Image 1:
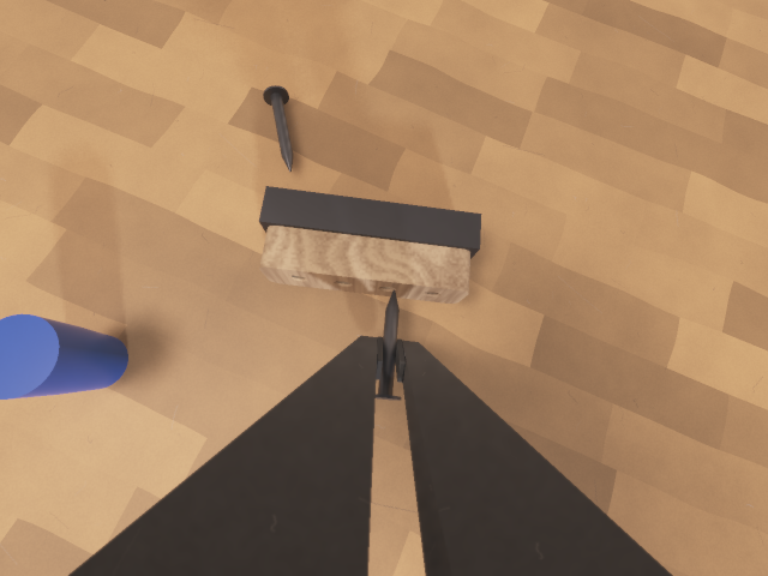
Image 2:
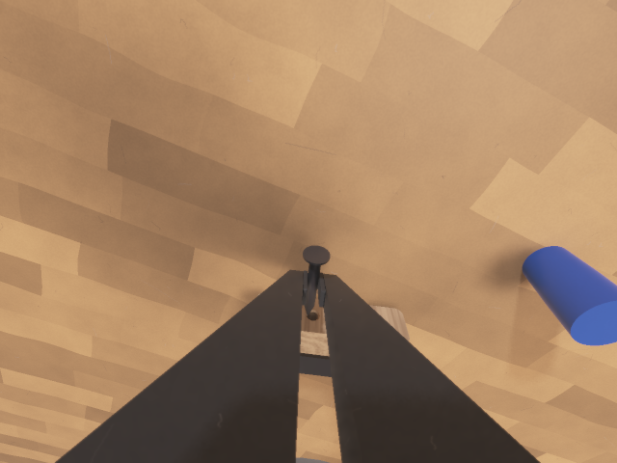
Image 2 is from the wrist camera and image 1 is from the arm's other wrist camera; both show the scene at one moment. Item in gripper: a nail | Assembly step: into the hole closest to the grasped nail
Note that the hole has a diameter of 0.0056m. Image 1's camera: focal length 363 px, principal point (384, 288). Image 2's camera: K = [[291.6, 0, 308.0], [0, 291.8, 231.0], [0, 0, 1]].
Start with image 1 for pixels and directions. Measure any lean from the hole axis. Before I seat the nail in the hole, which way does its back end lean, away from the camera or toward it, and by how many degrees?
Toward the camera, by 5 degrees.

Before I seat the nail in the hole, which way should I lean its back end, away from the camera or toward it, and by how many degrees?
Away from the camera, by 5 degrees.

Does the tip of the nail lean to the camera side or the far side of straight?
It leans to the far side, by 5°.

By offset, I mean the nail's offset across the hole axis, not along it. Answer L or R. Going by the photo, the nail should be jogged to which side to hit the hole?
L
